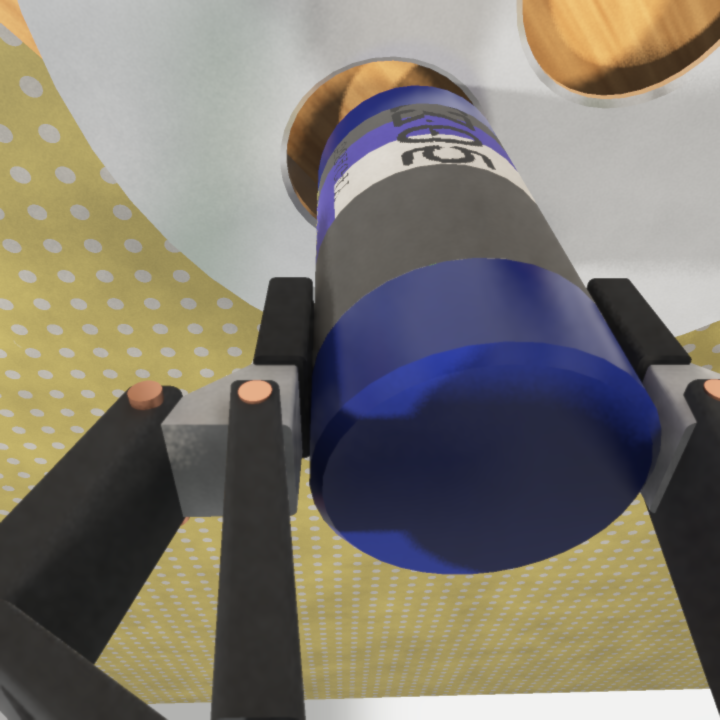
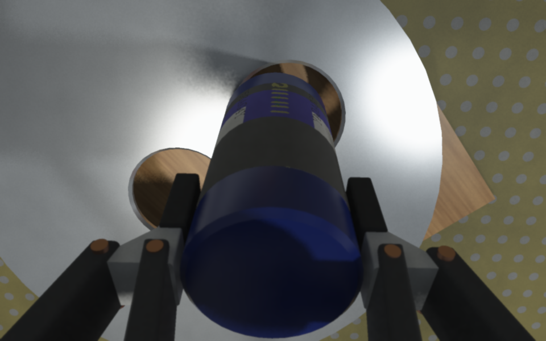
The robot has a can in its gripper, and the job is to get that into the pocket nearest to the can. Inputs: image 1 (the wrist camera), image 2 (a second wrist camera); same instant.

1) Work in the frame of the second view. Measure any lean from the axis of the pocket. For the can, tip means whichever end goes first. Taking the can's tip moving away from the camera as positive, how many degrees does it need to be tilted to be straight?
8°
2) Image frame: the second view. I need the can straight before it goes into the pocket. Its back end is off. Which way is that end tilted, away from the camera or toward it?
Away from the camera.
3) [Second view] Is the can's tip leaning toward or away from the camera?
It's leaning toward the camera.
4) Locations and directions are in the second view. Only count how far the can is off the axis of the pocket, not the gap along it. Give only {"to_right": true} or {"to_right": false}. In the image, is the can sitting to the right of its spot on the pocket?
{"to_right": false}
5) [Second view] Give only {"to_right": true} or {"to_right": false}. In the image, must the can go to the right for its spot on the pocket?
{"to_right": true}
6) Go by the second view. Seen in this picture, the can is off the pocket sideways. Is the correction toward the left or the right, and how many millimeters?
Toward the right, 6.3 mm
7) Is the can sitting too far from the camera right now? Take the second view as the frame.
No
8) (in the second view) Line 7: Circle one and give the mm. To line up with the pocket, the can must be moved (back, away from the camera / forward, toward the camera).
Back, away from the camera, 1.4 mm
